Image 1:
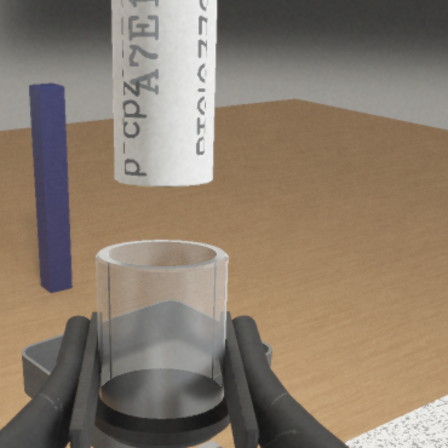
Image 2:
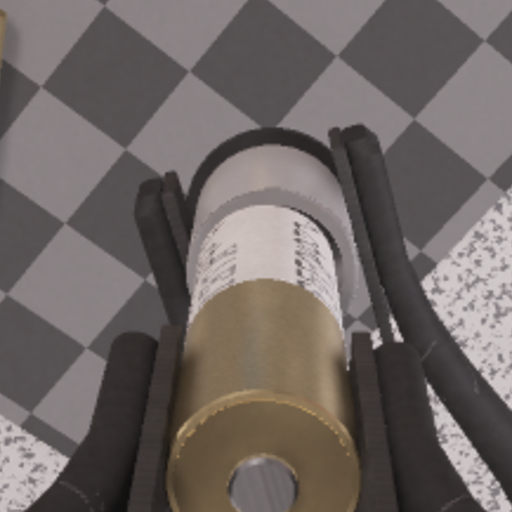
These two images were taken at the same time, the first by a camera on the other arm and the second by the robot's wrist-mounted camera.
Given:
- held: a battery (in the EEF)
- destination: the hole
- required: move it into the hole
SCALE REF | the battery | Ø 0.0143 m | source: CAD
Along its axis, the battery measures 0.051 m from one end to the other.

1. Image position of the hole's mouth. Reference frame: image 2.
(272, 273)
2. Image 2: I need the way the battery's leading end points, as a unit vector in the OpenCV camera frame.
[-0.01, -0.34, 0.94]
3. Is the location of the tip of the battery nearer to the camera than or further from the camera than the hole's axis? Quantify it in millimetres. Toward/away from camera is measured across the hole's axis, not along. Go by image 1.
3.7 mm further
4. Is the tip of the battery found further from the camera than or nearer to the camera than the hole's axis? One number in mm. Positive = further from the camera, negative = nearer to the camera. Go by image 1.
3.7
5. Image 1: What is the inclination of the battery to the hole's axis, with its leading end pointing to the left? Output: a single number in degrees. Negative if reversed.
0
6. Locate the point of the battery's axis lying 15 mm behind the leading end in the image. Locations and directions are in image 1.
(163, 72)
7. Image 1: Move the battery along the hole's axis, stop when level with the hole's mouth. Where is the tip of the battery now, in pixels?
(163, 247)
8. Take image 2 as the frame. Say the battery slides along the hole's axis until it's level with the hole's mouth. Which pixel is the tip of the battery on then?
(266, 243)
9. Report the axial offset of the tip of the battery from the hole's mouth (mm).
9.9
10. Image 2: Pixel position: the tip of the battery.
(265, 270)
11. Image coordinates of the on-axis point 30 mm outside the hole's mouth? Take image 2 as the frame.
(272, 374)
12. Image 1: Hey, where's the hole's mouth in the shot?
(161, 253)
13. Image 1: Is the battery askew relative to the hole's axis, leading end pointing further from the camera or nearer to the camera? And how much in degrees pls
0°
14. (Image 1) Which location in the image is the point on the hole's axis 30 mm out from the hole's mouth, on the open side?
(162, 31)
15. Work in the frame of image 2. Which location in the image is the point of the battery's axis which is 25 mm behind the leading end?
(264, 356)
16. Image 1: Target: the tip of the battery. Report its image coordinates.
(163, 181)
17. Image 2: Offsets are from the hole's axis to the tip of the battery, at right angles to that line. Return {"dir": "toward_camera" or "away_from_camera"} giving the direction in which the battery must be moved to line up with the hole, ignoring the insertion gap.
{"dir": "away_from_camera"}
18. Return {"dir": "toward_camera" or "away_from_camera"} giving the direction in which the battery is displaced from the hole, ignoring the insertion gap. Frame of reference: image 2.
{"dir": "toward_camera"}
